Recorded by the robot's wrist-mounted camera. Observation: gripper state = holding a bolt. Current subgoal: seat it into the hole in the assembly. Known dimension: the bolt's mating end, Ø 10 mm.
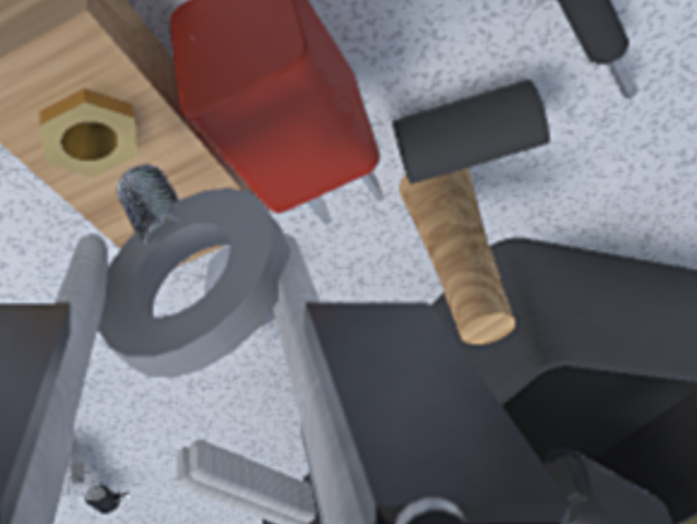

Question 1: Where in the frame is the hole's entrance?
(89, 141)
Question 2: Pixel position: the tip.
(142, 186)
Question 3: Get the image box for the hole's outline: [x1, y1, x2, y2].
[60, 121, 118, 161]
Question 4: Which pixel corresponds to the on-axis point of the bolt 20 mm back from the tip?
(171, 243)
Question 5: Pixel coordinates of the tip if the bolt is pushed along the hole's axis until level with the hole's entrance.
(136, 134)
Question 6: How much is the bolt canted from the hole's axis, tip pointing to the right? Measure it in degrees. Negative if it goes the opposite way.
-10
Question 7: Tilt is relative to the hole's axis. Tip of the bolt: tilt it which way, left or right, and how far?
10° to the right
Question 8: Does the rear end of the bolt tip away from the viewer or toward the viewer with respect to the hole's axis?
Toward
